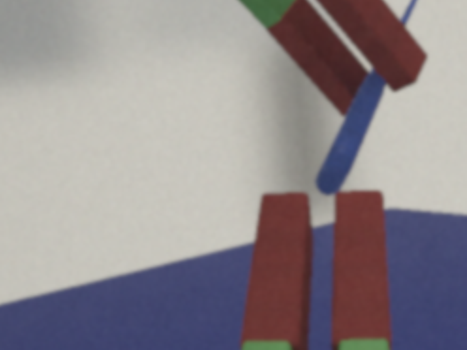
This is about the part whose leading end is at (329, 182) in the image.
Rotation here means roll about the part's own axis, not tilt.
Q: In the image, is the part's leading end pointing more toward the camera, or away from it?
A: toward
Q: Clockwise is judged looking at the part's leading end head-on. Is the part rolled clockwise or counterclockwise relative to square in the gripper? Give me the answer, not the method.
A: counterclockwise
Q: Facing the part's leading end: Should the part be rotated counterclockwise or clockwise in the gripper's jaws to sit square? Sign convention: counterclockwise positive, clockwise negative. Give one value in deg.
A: -28.5
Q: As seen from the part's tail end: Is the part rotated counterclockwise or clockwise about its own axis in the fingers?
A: clockwise
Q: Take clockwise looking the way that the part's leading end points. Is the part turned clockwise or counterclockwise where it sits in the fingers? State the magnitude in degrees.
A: clockwise, 28.5°
